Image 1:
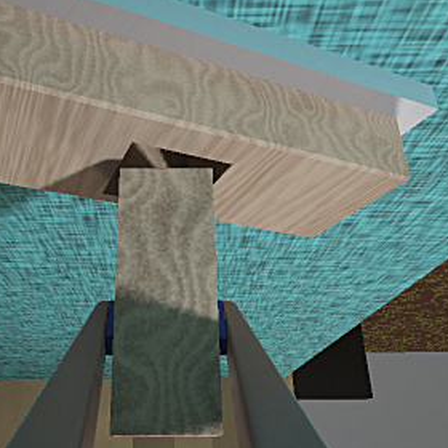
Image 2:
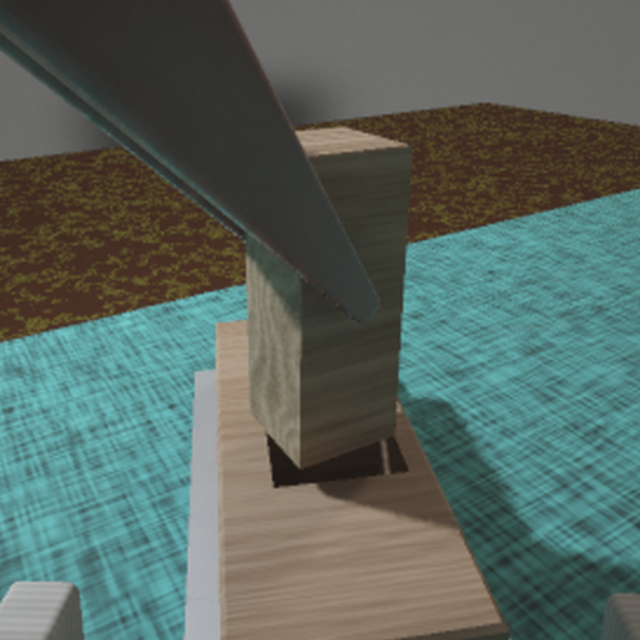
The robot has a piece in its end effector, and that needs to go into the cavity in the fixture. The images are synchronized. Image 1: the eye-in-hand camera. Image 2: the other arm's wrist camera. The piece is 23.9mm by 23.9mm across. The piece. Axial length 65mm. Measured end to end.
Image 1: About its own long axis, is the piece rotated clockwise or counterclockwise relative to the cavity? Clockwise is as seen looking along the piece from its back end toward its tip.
Counterclockwise

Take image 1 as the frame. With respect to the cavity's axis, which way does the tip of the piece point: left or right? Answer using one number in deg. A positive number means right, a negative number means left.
0

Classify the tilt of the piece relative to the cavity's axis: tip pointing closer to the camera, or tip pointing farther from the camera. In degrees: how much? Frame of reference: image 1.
2 degrees closer

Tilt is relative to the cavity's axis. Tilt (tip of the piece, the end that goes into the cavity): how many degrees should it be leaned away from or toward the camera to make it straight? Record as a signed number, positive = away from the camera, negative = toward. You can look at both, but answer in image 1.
2°

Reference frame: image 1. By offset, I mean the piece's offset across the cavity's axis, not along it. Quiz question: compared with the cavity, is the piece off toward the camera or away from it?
Toward it

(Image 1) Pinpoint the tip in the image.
(166,188)

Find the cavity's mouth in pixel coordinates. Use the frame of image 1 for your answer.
(164,179)

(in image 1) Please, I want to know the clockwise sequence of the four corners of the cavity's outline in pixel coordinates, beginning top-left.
(132,141), (232,164), (189,209), (101,193)

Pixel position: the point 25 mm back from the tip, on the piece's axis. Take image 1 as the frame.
(166,273)

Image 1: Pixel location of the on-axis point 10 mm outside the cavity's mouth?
(164,210)

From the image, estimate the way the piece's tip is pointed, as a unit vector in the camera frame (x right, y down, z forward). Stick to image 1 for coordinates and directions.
[0.00, -0.93, 0.37]

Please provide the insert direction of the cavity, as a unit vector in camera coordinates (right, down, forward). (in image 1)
[-0.01, -0.91, 0.41]

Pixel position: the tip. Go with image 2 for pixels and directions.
(320,424)

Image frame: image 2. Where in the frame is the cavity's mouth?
(331,438)

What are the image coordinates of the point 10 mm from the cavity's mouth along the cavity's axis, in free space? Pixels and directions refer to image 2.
(330,401)

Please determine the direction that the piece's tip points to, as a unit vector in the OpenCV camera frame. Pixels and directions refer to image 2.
[-0.02, 0.94, 0.35]

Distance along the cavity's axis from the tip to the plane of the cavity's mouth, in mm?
4.3 mm

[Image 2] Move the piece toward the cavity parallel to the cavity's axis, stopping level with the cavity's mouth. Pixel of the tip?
(321,440)

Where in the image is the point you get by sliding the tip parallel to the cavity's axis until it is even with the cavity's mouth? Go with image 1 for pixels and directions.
(166,175)
